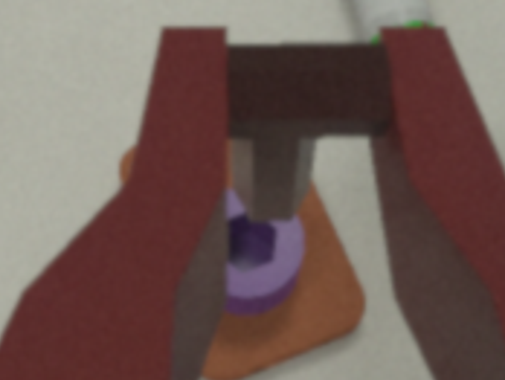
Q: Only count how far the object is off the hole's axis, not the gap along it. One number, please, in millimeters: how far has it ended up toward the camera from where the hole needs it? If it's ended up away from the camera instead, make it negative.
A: +2.7 mm

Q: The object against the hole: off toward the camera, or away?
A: toward the camera

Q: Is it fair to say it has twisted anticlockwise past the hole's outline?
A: No

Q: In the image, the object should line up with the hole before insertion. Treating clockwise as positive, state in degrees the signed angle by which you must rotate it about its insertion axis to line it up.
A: -22°

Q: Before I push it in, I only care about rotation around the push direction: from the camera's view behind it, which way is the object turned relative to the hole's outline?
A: Clockwise

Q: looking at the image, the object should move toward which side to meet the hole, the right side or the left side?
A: the left side
